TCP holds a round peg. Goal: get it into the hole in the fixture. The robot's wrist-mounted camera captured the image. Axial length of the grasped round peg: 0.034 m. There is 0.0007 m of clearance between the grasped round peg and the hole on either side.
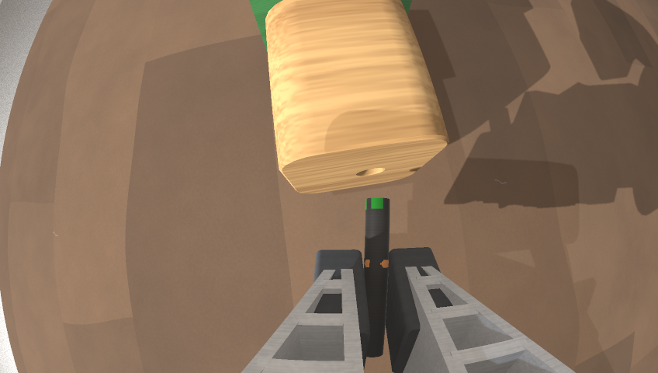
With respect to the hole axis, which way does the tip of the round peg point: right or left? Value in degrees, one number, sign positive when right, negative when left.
+11

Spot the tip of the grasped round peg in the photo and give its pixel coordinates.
(377, 199)

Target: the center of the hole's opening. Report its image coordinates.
(370, 172)

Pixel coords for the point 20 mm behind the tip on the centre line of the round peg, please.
(375, 291)

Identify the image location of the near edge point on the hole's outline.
(370, 169)

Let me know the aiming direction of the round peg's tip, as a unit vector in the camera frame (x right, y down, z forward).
[0.04, -0.98, 0.19]

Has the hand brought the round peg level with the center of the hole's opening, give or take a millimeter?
no

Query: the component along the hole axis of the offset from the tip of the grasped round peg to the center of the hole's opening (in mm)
6.6

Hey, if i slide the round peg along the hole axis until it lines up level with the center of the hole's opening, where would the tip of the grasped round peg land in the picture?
(372, 170)

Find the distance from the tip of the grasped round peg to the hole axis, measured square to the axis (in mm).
1.9
